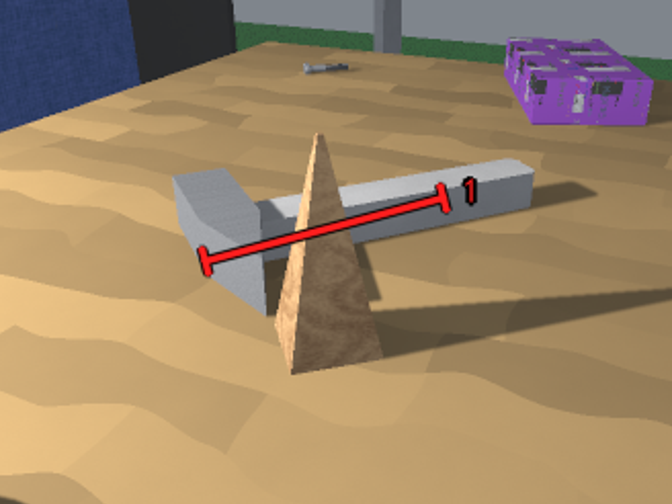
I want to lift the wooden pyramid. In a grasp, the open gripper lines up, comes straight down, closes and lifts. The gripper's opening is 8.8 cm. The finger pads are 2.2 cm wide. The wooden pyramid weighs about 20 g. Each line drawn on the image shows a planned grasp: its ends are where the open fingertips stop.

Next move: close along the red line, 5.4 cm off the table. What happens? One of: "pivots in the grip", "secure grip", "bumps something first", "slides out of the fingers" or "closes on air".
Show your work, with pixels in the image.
Open fingertips: [205, 261] and [443, 197]
Way in: clear.
The fingers overlap it by 1.5 cm from their tips.
They meet a corner or a slope.
That's too steep for friction to hold.
Answer: slides out of the fingers
